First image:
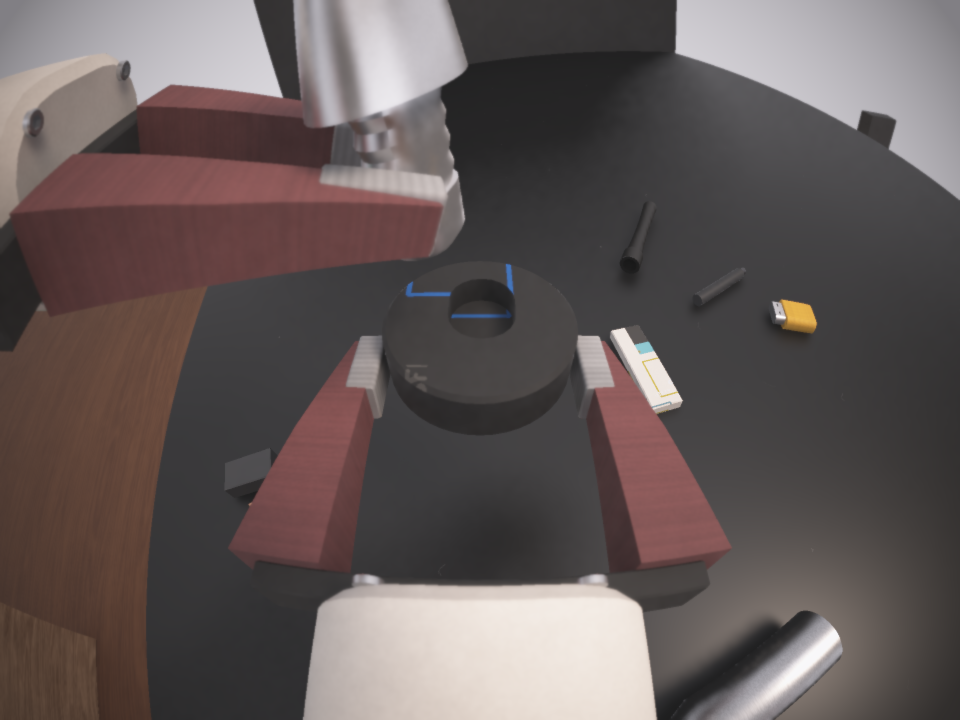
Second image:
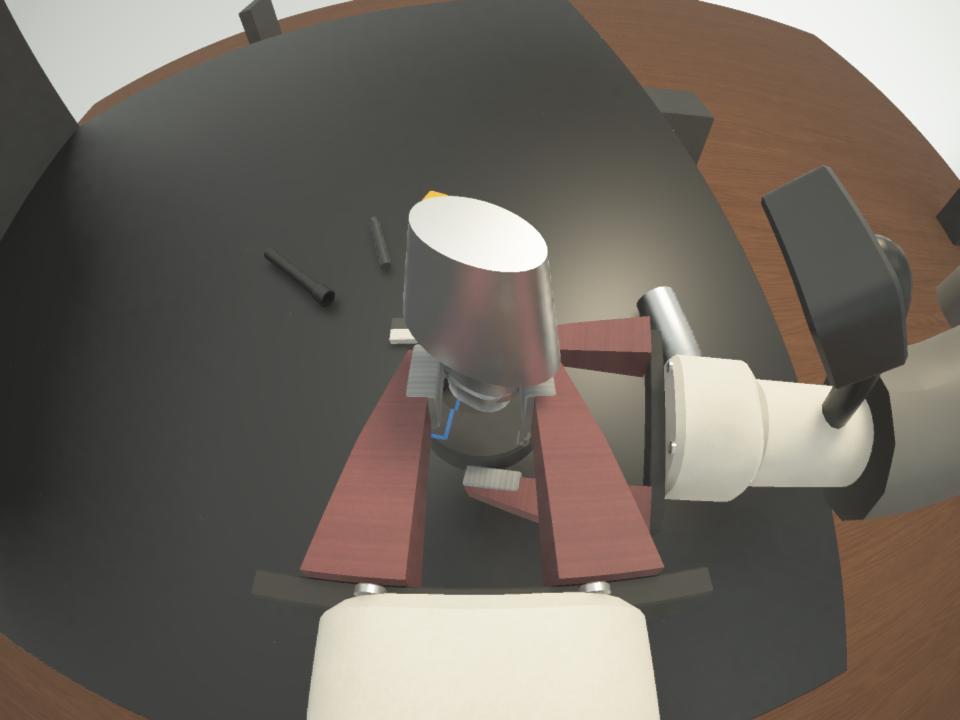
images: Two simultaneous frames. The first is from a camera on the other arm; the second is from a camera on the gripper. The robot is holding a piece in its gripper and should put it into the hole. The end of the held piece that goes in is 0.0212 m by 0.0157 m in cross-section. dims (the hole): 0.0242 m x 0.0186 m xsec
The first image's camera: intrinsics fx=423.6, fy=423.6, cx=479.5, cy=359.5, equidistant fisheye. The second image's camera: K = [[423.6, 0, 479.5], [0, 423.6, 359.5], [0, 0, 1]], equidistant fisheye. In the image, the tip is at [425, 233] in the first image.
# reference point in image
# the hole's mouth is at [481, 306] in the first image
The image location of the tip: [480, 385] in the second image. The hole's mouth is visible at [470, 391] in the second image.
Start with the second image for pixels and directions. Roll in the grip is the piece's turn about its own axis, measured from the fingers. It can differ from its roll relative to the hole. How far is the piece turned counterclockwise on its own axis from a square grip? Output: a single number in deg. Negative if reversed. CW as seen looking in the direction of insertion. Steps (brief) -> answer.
Across its tip, its midline runs from [454, 371] to [508, 400]
Square in the fingers, that would run from [449, 386] to [512, 385]
So it's rolled about 31° clockwise
Answer: -31
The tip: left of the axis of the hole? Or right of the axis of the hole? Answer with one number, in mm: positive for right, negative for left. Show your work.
Tip at [480, 385], hole at [470, 391]
Gap along the axis ≈ 28.6 mm
Pushed straight in, it lands at [481, 422]
Its miss has a component of 9.5 px right
Scale that way ≈ 2.6 px/mm
Offset = 9.5 / 2.6 = 3.7 mm
Answer: +3.7
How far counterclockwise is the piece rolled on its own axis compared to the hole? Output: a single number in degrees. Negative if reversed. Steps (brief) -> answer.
Across its tip, its midline runs from [454, 371] to [508, 400]
Matched to the hole, that would run from [450, 380] to [511, 391]
So it's rolled about 19° clockwise
Answer: -19
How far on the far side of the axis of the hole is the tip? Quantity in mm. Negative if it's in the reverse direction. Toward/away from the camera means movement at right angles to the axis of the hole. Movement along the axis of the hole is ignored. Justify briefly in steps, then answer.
The second image: tip at [480, 385], hole at [470, 391]
The first image: tip at [425, 233], hole at [481, 306]
Let g be the gap along the axis, d the offset away from the second image's camera, and s the offset to the right in the second image
s ≈ 3.6 mm
In the second image it looks 1.5 mm out along the axis: 0.47 g + 0.88 d - 0.02 s = 1.5
In the first image it looks 16.4 mm out along the axis: 0.73 g + 0.16 d - 0.66 s = 16.4
Solving: g = 28.7 mm, d = -13.5 mm
Answer: -13.5
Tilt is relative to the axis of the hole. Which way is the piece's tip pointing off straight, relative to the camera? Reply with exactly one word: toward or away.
away
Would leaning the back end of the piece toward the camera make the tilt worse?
Yes
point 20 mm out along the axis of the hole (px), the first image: [482, 247]
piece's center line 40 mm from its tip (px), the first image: [387, 56]
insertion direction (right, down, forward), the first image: [0.00, 0.64, 0.77]
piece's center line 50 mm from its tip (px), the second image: [477, 294]
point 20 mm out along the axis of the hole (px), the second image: [469, 364]
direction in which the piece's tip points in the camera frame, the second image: [0.02, 0.44, 0.90]
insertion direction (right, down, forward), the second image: [0.01, 0.54, 0.84]
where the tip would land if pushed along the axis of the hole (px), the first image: [435, 323]
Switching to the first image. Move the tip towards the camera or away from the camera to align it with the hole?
away
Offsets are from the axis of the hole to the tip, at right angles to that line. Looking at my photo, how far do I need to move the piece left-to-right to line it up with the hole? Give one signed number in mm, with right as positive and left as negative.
+12.9 mm
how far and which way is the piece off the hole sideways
12.9 mm left
